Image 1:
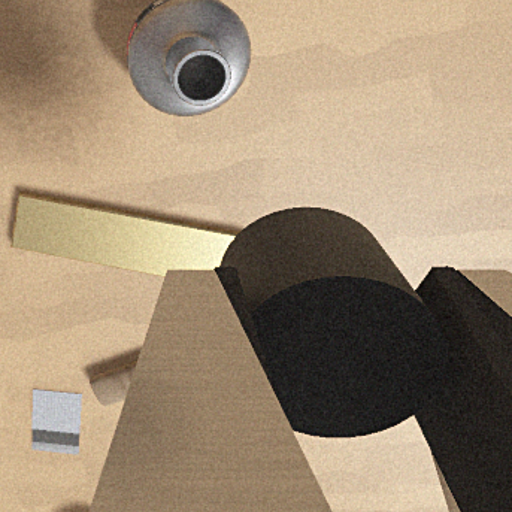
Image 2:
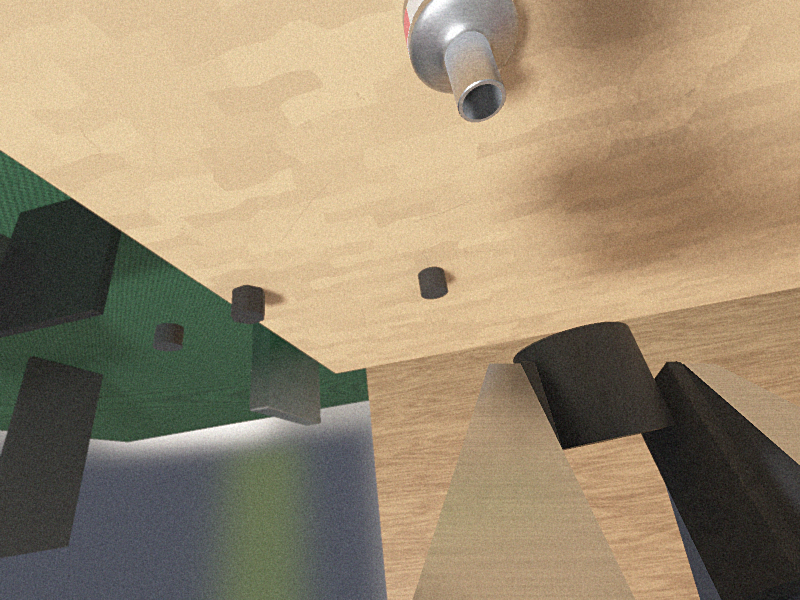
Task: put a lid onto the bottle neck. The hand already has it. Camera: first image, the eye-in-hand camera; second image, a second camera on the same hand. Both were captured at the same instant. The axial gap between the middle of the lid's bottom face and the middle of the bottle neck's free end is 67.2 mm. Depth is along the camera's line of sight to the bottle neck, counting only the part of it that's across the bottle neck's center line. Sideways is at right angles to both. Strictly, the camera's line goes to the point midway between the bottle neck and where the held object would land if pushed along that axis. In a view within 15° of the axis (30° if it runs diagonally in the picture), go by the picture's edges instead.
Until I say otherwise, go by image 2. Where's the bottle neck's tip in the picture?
(482, 102)
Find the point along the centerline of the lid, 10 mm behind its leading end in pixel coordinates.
(593, 407)
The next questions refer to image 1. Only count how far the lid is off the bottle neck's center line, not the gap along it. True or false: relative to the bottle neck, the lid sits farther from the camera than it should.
True
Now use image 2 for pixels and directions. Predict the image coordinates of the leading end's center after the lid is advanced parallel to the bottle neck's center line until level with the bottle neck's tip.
(477, 70)
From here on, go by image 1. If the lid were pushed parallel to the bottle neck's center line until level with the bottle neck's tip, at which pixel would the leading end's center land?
(209, 117)
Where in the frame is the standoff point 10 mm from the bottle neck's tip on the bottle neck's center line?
(208, 88)
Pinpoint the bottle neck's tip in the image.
(201, 78)
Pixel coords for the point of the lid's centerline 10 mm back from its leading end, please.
(322, 330)
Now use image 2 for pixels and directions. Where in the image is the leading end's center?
(567, 344)
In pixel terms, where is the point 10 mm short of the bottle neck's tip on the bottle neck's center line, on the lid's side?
(491, 130)
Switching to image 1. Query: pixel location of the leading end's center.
(299, 277)
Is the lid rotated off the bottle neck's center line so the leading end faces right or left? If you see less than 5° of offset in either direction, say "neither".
neither
